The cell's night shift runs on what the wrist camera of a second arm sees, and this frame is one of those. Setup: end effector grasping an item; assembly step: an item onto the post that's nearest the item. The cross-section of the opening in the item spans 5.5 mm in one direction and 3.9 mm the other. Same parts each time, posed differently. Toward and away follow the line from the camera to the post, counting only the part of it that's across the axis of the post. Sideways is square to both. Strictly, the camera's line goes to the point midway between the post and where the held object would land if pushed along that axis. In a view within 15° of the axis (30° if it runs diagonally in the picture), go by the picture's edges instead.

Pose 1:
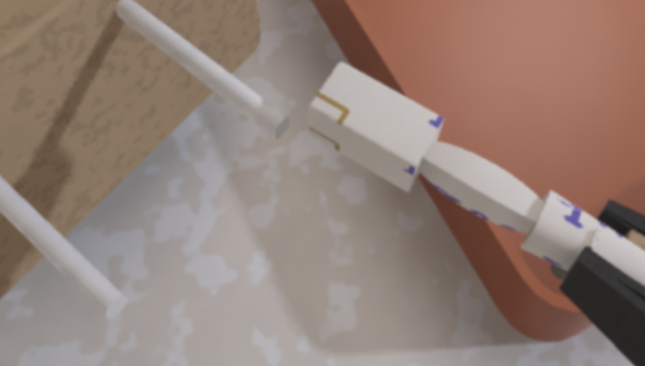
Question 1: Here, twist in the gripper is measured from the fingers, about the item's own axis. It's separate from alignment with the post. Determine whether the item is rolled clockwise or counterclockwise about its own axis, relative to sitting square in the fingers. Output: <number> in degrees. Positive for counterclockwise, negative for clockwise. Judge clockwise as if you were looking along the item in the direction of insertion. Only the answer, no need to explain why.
30
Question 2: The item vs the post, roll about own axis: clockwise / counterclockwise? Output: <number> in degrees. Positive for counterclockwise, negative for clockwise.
1
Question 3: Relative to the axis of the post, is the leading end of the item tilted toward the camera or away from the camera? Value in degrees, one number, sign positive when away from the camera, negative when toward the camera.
-5
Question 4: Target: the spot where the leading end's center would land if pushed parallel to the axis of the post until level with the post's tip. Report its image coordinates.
[312, 89]

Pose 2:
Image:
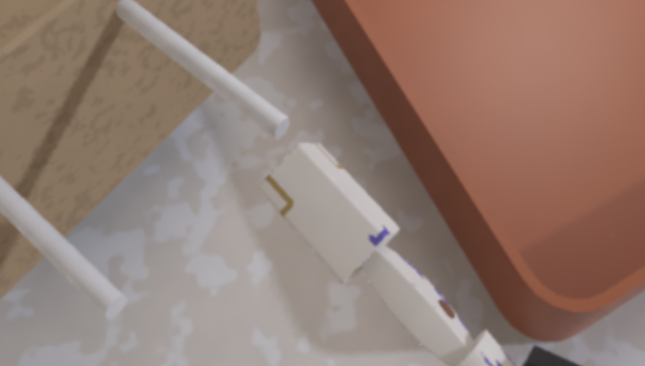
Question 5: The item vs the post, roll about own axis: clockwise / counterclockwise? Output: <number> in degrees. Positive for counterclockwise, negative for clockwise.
28
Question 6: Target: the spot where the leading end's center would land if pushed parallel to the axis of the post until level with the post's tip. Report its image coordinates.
[268, 148]

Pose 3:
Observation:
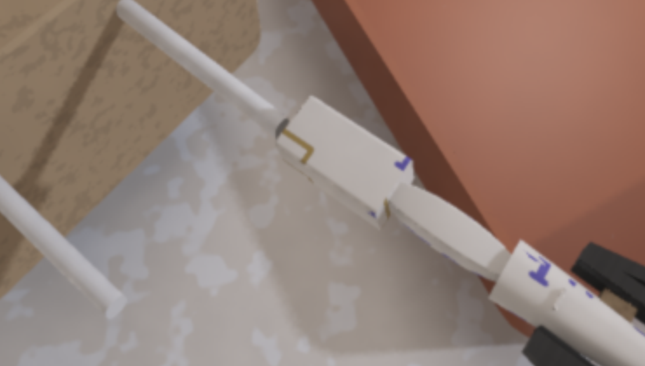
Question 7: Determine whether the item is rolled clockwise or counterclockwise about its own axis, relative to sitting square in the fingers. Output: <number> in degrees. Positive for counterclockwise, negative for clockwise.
0
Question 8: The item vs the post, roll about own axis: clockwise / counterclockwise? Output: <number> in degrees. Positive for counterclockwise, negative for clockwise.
10
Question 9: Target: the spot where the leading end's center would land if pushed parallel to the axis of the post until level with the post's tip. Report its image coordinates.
[286, 121]
